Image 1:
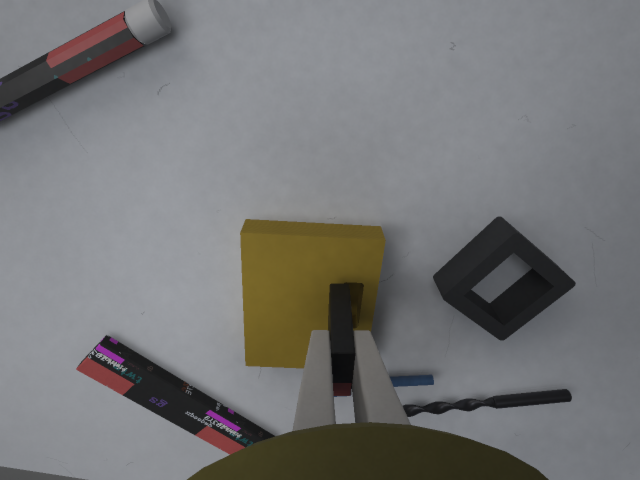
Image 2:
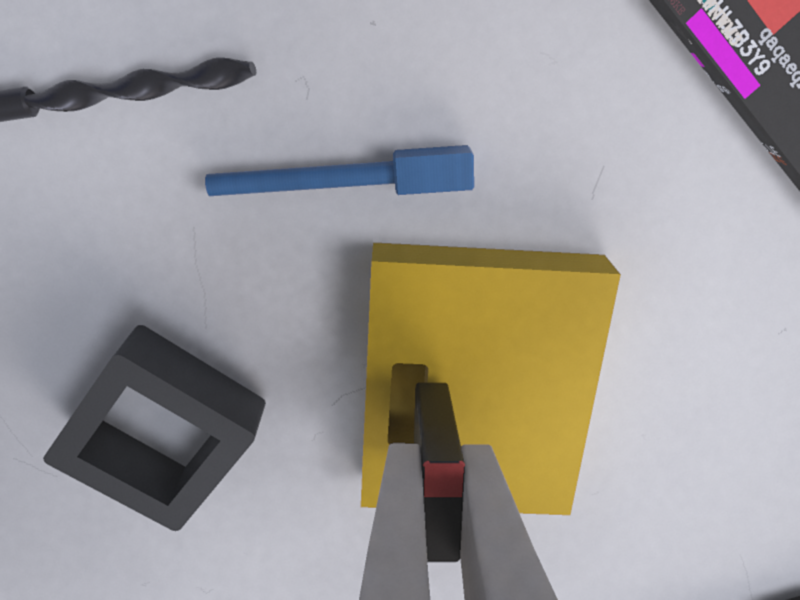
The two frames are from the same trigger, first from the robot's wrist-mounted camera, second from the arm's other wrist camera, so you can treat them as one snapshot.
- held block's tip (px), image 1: x=338, y=304
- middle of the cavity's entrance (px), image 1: x=350, y=306
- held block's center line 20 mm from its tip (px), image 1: x=340, y=346
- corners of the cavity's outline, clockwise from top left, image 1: x=343, y=282, x=364, y=283, x=358, y=328, x=338, y=327
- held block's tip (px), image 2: x=430, y=425
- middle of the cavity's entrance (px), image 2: x=407, y=406
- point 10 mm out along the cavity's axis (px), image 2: x=408, y=433
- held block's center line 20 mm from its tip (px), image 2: x=437, y=477
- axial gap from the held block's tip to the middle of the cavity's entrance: 3 mm
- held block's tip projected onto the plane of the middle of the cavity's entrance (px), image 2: x=429, y=417
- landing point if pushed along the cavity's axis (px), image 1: x=337, y=299

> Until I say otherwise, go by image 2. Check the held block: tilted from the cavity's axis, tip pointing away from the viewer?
yes

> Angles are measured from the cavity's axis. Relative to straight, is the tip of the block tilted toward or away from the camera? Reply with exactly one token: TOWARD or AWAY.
AWAY

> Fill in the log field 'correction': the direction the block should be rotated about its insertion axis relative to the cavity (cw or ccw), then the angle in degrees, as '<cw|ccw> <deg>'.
cw 2

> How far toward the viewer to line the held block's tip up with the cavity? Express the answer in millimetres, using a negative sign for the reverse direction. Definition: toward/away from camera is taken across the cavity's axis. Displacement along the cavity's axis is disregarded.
+3

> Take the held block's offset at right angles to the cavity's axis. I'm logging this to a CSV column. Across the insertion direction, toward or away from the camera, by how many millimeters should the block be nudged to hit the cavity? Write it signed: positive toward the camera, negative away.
3

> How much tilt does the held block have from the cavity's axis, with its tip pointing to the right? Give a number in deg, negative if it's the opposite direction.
-1

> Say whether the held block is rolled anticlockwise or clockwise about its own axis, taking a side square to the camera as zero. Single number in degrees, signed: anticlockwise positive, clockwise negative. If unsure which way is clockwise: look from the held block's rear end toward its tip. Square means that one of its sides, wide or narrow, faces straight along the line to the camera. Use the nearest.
-8

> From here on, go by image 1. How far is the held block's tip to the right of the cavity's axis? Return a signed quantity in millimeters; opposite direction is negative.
-5

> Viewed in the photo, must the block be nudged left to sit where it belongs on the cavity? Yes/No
No

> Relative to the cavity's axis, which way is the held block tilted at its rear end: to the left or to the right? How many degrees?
left, 1°
